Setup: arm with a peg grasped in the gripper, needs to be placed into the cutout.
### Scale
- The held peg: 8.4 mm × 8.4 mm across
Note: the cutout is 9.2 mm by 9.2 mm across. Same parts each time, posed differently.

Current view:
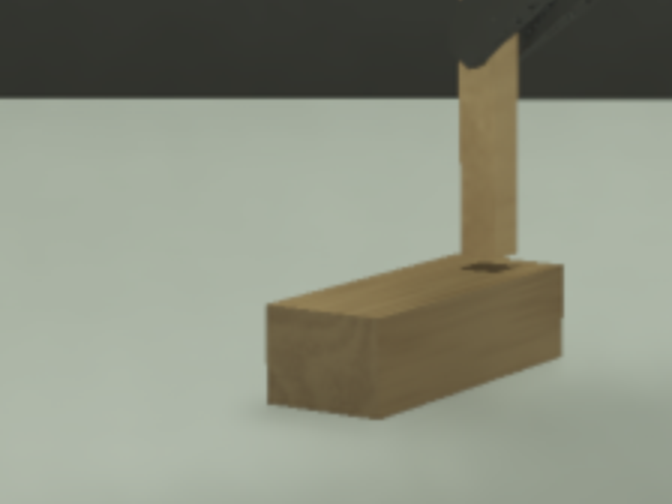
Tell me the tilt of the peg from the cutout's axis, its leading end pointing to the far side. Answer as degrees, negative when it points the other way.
0
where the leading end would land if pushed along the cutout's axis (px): [488, 267]
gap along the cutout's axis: 3 mm

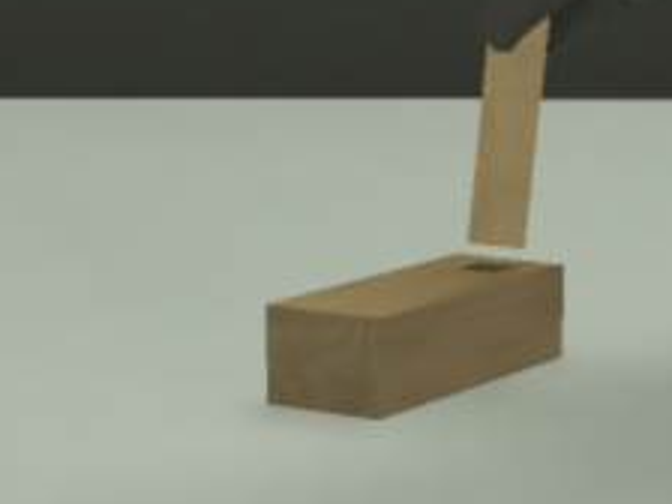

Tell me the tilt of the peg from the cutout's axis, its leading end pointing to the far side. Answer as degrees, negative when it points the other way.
-10
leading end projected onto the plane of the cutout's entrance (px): [495, 268]
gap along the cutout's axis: 5 mm

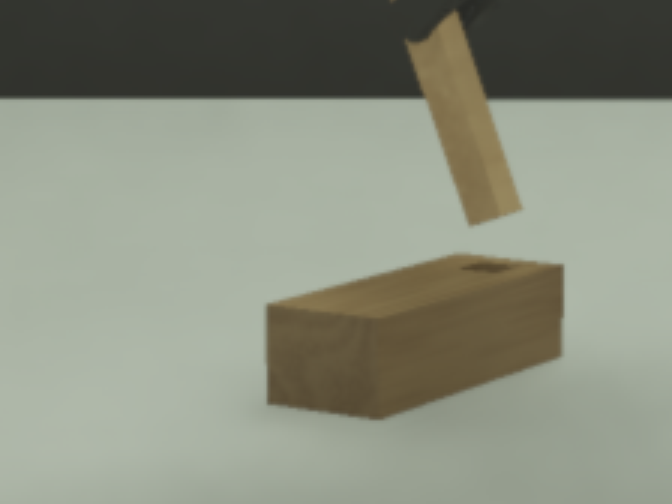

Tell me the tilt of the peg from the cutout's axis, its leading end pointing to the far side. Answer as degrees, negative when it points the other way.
-11
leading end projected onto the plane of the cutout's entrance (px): [496, 267]
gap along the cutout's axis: 10 mm

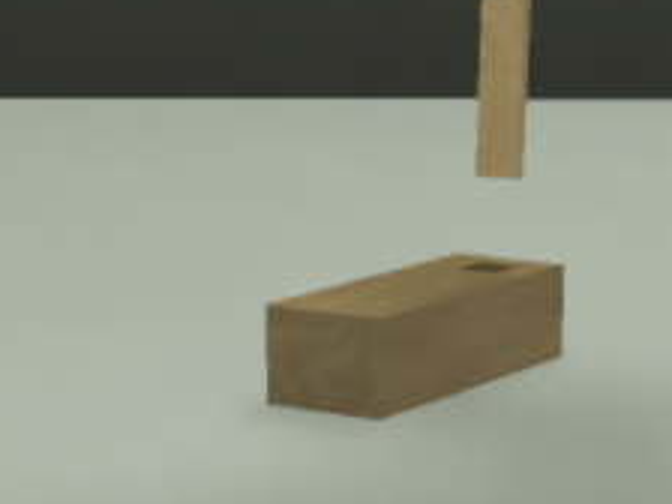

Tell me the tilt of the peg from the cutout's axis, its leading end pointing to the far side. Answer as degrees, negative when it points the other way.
-5
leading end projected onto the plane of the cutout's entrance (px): [499, 268]
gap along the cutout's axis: 19 mm

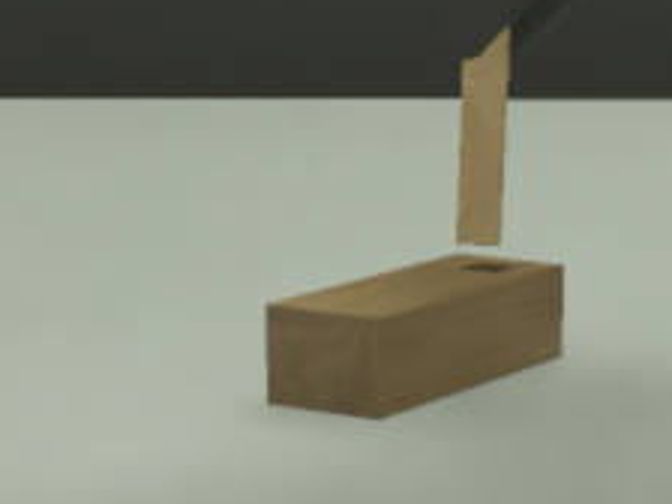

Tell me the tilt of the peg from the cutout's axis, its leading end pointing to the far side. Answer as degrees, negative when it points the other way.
-11
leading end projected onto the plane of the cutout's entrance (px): [478, 266]
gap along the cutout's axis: 4 mm

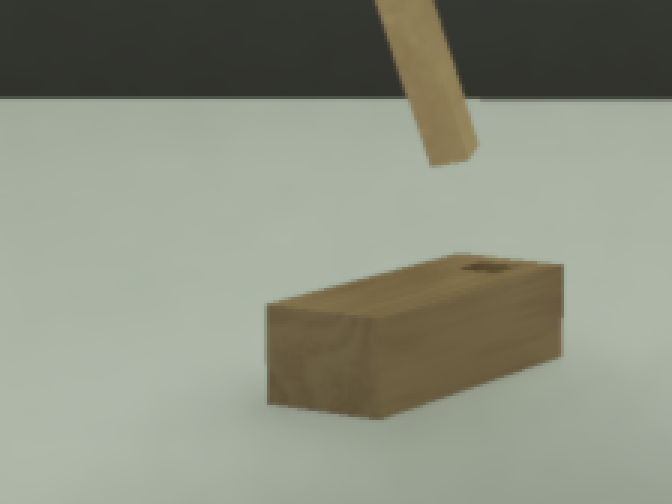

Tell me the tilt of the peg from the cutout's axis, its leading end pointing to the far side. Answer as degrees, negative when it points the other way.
+12
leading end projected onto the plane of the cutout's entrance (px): [455, 263]
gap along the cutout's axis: 22 mm

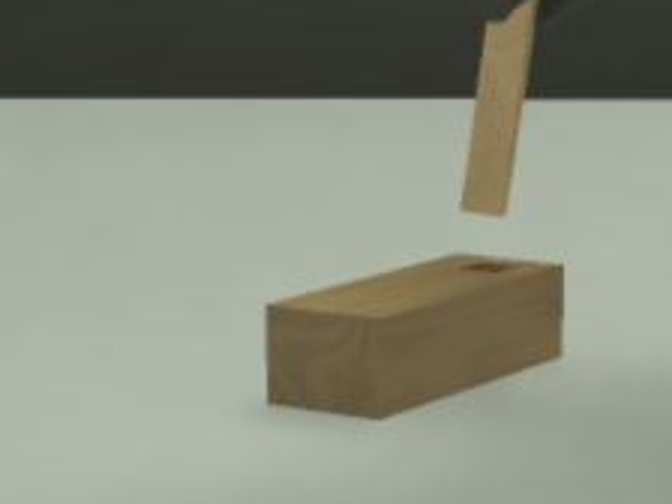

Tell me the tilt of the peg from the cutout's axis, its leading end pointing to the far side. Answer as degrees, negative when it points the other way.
-3
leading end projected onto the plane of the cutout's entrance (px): [483, 264]
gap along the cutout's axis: 11 mm

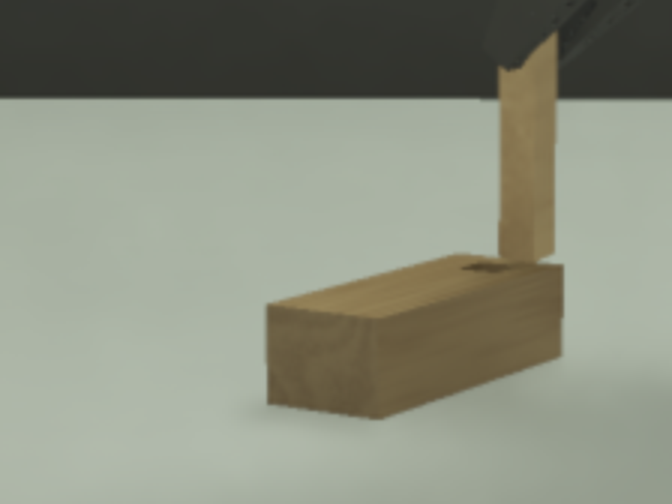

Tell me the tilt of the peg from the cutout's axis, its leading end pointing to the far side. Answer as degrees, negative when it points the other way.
+6
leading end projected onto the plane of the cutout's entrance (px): [526, 263]
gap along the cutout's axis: 2 mm
